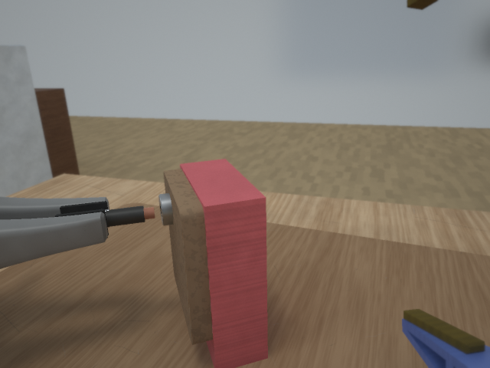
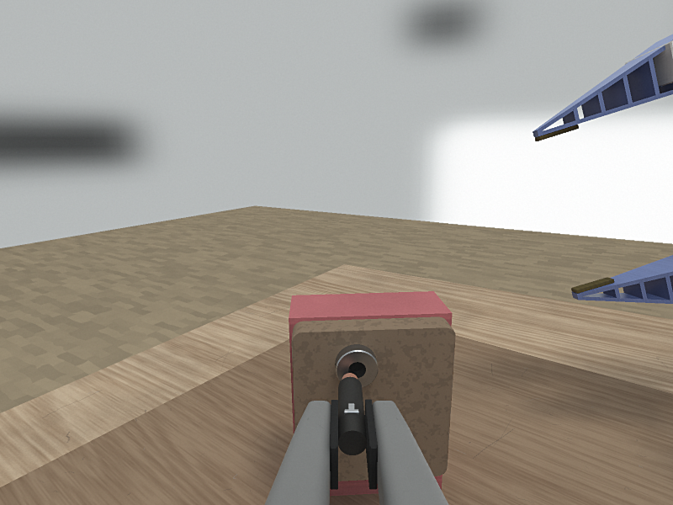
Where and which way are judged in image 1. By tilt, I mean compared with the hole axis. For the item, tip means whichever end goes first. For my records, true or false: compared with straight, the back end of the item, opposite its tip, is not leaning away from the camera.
False

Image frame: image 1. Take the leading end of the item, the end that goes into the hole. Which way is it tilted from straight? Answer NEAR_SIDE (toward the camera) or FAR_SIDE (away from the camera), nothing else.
NEAR_SIDE

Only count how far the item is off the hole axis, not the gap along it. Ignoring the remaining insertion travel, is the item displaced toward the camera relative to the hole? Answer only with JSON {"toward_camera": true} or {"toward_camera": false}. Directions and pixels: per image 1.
{"toward_camera": false}

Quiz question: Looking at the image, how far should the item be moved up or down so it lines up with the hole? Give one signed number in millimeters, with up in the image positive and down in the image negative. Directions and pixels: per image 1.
+1 mm

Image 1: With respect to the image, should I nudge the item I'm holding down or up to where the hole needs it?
up

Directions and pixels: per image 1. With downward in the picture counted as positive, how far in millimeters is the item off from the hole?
+1 mm
